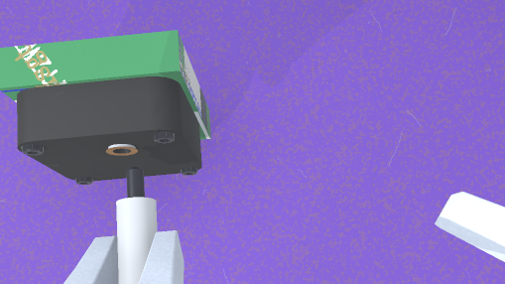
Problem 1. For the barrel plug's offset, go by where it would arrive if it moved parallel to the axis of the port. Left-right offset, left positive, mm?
-4 mm

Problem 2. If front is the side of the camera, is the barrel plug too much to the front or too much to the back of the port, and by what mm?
Too much to the front, 3 mm.

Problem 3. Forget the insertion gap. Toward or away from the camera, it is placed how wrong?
Too much toward the camera

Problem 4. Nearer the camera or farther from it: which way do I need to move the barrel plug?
Farther from it.
